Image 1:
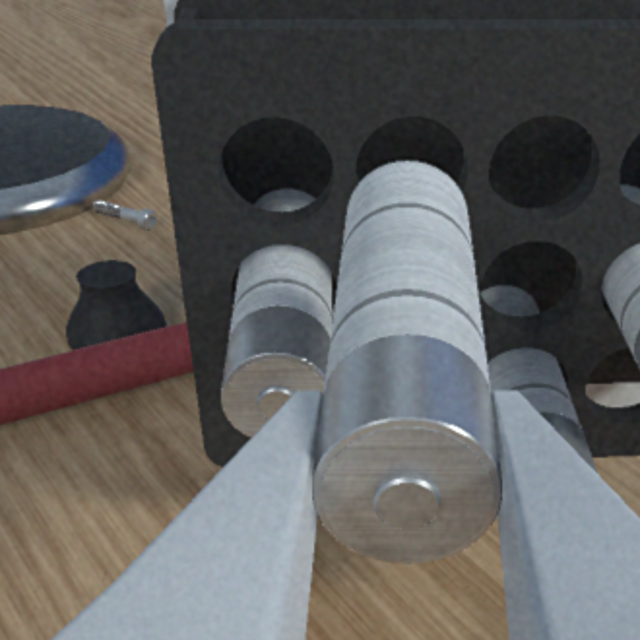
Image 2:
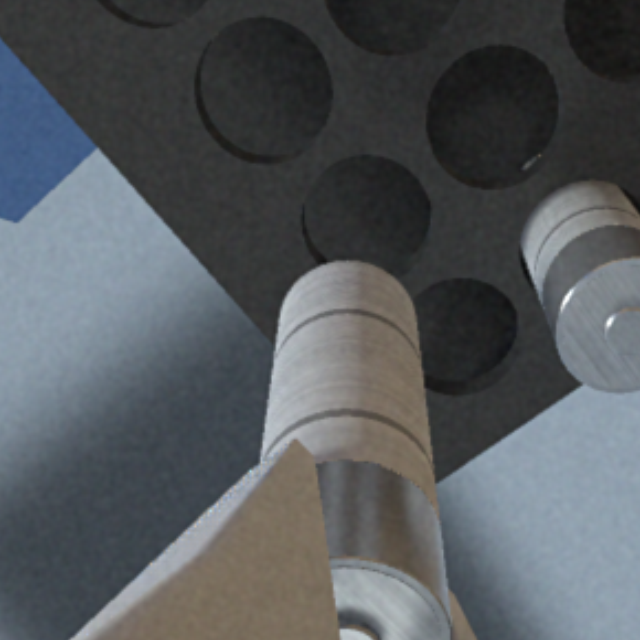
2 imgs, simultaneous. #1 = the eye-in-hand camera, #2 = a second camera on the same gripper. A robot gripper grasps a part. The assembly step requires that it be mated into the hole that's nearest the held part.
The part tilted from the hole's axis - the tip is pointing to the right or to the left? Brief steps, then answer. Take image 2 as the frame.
Tip at (347, 325)
50 mm back along its center line: (345, 542)
If it were straight, that would be at (330, 512)
The difference has a component of 18.4 px to the right
At about 10.51 px/mm, that's 18.4 / 10.51 = 1.8 mm
Its back end leans asin(1.8 / 50) = 2° that way, so its tip points to the left
Answer: Left
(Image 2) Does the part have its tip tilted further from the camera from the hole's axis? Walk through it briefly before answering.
If it were straight, the part would be seen about 20° from end-on
It's seen about 24° from end-on
Its back end leans 24 - 20 = 4° further from the camera, so its tip points nearer to the camera
Answer: No
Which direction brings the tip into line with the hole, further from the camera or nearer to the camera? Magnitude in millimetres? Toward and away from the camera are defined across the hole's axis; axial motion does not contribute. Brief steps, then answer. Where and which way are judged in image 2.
Image 2: tip at (347, 325), hole at (366, 222)
Image 1: tip at (407, 218), hole at (411, 172)
Let g be the gap along the axis, d the offset away from image 2's camera, and s the offset to the right in image 2
s ≈ -1.5 mm
In image 2 it looks 13.4 mm out along the axis: 0.26 g + 0.97 d + 0.02 s = 13.4
In image 1 it looks 6.6 mm out along the axis: 0.38 g - 0.76 d + 0.53 s = 6.6
Solving: g = 30.7 mm, d = 5.6 mm
Answer: Nearer, 5.6 mm
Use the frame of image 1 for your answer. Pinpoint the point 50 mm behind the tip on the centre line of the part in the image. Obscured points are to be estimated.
(407, 407)
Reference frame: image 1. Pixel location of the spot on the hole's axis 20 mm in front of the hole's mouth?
(420, 219)
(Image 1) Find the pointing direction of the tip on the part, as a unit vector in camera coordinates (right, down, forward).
[0.00, -0.57, 0.82]
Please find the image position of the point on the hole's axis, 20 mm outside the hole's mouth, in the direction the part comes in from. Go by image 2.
(364, 261)
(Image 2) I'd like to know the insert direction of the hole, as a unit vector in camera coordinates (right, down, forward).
[0.03, -0.51, 0.86]
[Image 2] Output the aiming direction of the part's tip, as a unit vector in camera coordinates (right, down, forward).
[0.00, -0.57, 0.82]
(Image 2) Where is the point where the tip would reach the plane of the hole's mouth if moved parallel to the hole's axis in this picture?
(354, 257)
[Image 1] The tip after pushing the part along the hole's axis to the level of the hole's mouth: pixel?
(395, 145)
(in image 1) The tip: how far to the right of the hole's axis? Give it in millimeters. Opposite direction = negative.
-2.1
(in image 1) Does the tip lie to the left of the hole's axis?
Yes
